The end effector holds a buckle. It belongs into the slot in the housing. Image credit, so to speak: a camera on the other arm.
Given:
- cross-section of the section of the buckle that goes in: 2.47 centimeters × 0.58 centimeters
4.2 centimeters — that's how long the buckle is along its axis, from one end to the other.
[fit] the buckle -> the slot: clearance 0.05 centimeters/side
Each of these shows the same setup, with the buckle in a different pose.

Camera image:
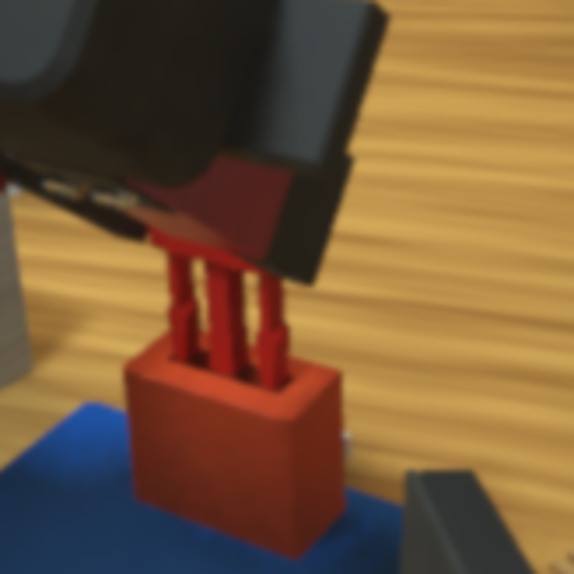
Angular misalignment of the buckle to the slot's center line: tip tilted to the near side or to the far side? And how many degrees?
0.0°

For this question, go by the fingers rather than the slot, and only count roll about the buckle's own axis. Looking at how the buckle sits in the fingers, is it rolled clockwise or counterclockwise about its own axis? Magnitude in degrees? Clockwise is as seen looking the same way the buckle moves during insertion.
0.0°
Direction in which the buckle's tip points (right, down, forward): [0.08, 0.88, 0.47]

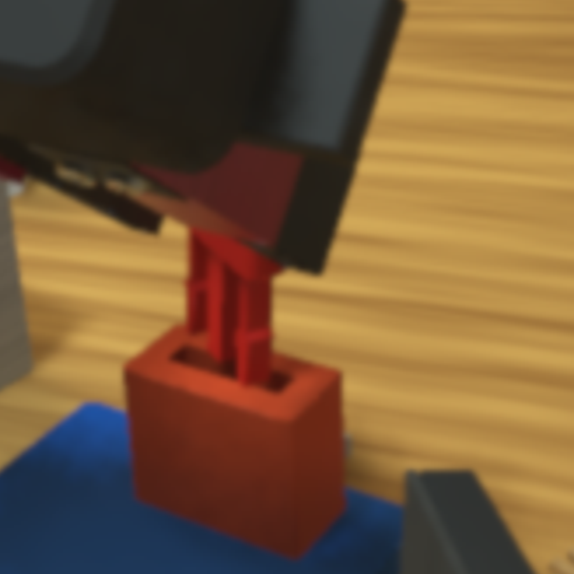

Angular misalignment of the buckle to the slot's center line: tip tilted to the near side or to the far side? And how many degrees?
2.7° to the far side

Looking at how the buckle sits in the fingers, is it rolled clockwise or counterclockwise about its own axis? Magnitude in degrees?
26.6° clockwise
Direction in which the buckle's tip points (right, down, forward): [0.01, 0.86, 0.51]
